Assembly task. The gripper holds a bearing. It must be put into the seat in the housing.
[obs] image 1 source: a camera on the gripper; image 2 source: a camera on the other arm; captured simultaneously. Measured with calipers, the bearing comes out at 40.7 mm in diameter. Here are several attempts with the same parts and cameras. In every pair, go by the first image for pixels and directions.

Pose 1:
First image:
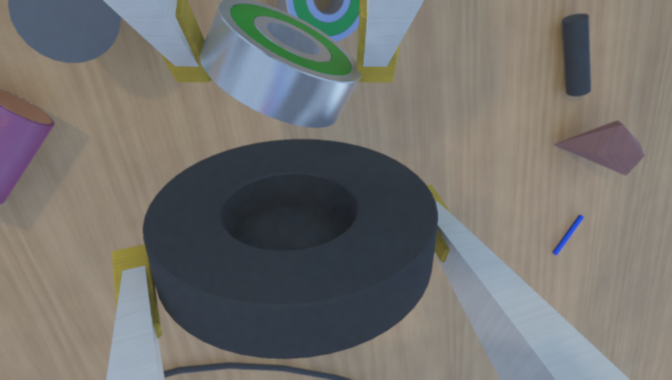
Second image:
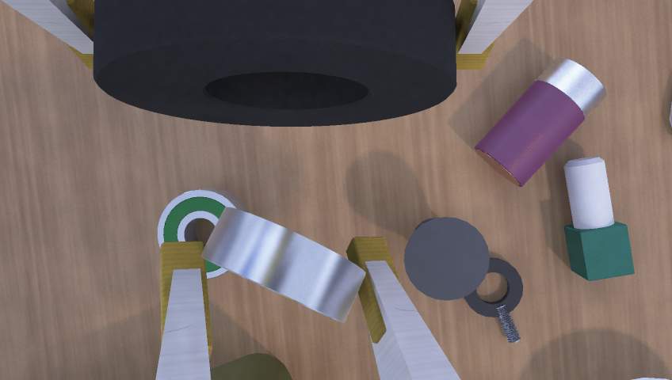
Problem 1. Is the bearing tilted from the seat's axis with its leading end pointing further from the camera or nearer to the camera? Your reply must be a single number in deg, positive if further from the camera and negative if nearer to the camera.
5

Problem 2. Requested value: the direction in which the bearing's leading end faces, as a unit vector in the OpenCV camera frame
[-0.46, 0.75, 0.48]

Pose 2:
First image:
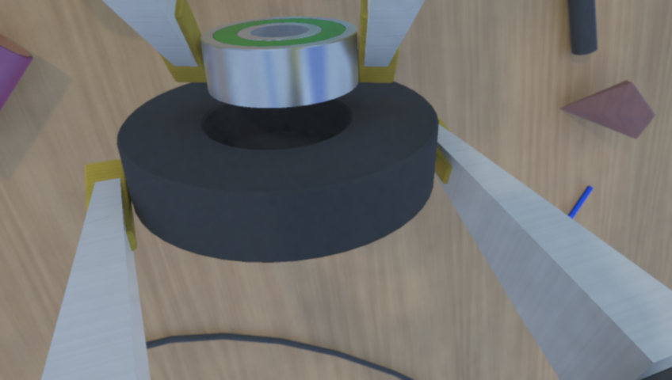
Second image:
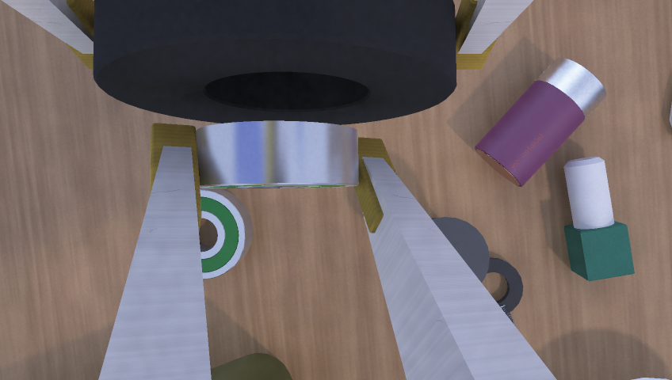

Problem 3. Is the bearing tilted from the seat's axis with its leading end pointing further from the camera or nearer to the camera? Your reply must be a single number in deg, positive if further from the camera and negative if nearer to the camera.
-2

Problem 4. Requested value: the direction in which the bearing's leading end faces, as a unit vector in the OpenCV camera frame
[0.03, 0.88, 0.48]

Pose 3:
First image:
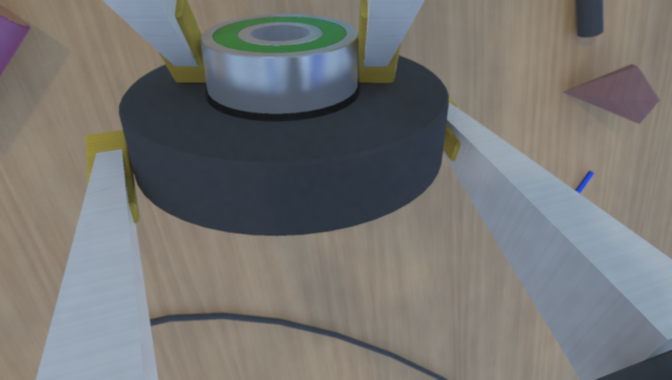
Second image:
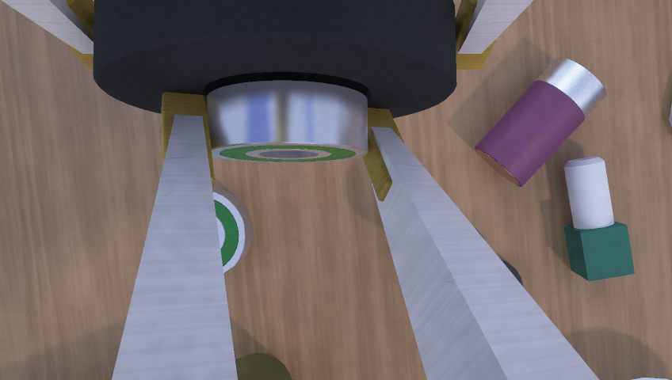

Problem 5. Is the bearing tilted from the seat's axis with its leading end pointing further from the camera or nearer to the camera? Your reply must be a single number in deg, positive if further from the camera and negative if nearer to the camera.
0

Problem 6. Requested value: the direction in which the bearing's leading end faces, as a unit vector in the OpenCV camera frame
[0.00, 0.85, 0.53]

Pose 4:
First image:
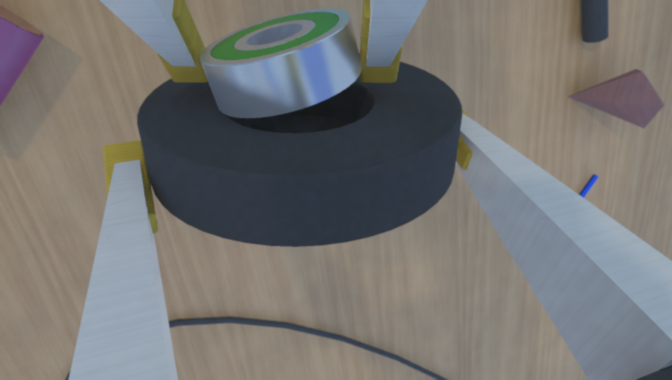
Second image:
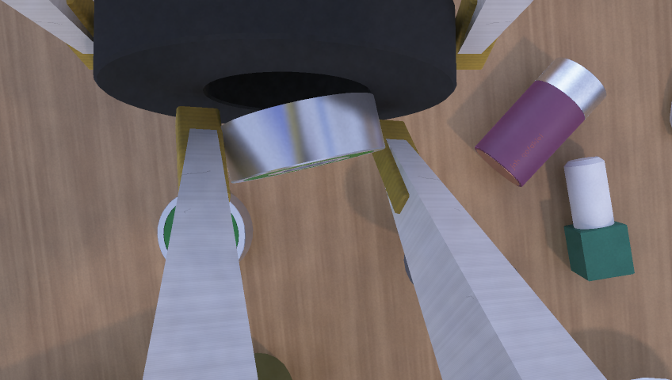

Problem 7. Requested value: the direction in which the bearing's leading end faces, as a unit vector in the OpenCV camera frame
[0.23, 0.82, 0.52]

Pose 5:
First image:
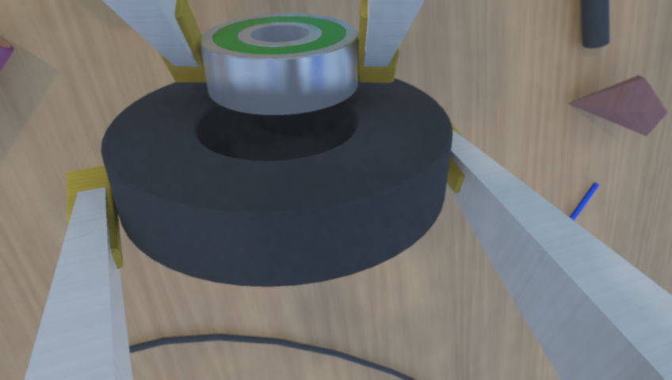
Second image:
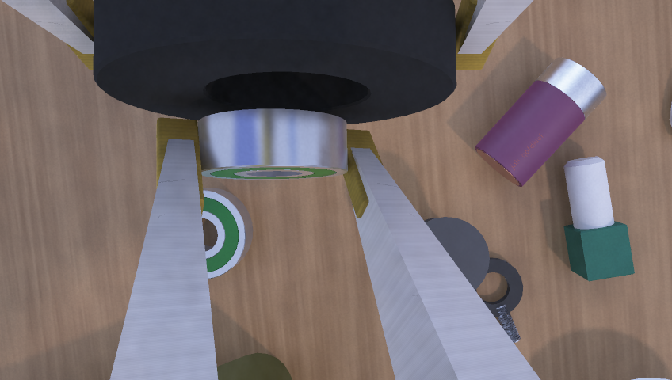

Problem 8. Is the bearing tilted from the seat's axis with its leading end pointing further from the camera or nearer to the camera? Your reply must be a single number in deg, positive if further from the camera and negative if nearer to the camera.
1

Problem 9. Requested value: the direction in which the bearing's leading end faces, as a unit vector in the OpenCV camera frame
[0.01, 0.84, 0.54]
